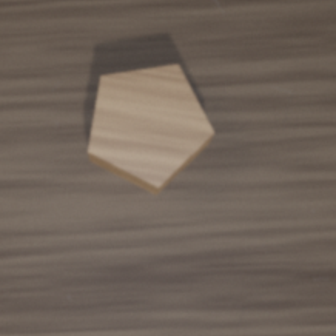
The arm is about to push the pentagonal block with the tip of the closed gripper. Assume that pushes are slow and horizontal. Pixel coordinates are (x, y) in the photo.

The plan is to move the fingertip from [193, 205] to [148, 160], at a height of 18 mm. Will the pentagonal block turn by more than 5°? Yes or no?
Yes
